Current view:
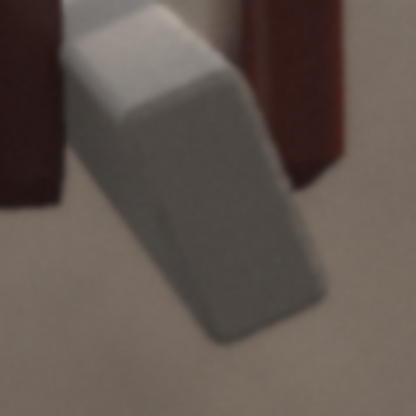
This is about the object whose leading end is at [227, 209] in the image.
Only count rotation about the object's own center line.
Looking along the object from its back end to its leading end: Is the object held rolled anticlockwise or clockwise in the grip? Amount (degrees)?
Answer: clockwise, 21 degrees
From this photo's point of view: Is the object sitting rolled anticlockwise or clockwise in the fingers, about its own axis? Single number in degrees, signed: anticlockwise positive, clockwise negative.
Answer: 21
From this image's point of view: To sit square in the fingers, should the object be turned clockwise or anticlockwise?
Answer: clockwise
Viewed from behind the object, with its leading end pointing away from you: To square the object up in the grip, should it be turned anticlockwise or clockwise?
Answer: anticlockwise
